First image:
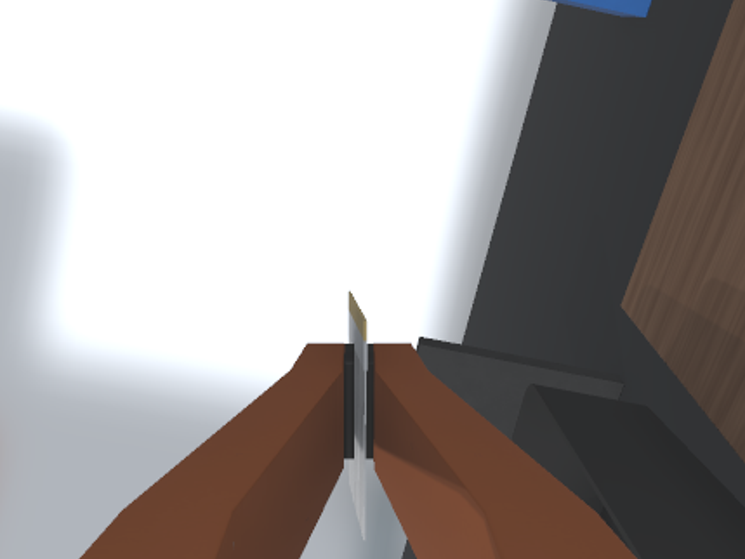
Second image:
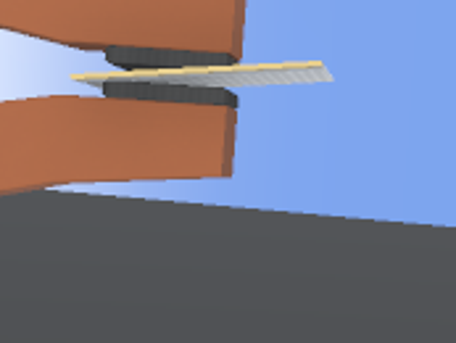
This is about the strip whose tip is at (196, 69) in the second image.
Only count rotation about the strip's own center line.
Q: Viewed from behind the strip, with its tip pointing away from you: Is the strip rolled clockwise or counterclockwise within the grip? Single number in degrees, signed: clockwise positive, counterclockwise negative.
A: 7
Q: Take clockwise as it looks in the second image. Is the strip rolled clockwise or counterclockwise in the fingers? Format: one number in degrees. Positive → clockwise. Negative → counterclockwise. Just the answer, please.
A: -7
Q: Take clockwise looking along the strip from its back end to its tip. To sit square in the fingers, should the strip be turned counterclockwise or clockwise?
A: Counterclockwise
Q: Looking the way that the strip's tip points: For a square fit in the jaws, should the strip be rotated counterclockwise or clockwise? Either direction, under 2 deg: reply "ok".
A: Counterclockwise
